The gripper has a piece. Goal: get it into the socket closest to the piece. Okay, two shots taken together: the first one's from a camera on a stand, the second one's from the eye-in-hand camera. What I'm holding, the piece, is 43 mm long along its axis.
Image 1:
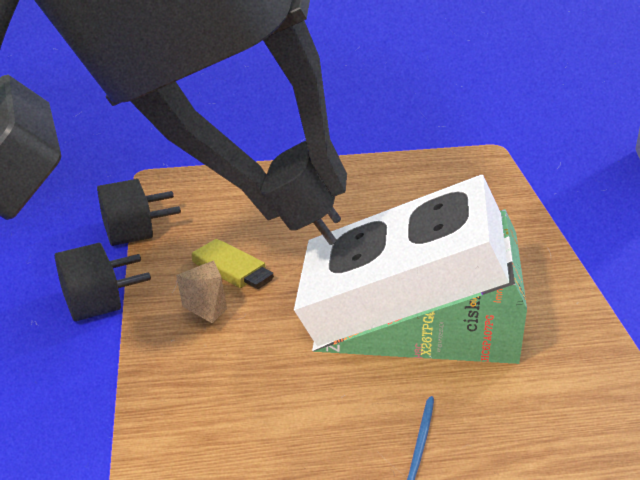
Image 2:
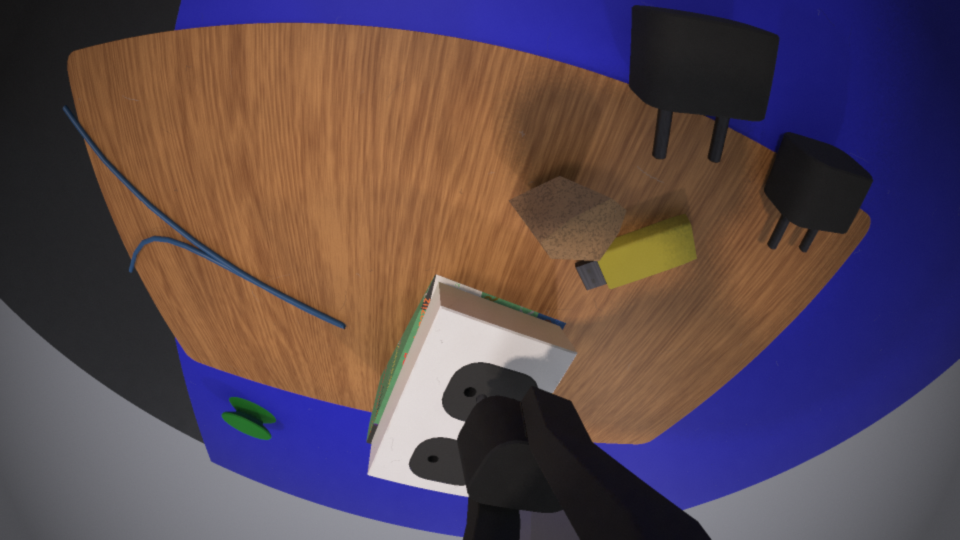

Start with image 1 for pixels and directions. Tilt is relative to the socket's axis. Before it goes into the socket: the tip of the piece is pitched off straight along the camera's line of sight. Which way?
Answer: Toward the lens
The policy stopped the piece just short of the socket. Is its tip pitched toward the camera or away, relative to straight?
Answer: Its tip is pitched toward the camera.
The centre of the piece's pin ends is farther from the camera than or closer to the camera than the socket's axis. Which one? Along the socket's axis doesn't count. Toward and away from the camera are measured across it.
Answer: Farther
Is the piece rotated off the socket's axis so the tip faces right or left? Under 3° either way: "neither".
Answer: Right
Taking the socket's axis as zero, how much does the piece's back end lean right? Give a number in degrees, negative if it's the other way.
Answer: -6
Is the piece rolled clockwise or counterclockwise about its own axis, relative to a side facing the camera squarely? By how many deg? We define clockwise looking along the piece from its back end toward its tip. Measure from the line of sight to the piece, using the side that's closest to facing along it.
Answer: 25° clockwise
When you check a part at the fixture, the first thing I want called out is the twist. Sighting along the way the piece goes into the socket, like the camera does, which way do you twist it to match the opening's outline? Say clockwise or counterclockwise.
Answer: counterclockwise
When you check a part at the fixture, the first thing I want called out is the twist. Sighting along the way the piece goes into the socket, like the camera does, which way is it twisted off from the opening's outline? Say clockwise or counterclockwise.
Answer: clockwise
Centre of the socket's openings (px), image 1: [357, 246]
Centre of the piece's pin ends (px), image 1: [335, 231]
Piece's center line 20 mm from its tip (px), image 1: [313, 201]
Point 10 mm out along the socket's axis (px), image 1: [349, 230]
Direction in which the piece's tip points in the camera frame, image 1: [0.55, 0.73, 0.41]
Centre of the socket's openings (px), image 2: [490, 397]
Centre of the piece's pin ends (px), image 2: [503, 405]
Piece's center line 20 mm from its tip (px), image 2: [516, 436]
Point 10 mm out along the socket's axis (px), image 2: [494, 413]
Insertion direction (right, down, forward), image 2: [-0.12, -0.34, 0.93]
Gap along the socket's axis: 0.0121 m
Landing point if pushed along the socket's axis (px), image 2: [497, 386]
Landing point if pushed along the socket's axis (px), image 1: [346, 250]
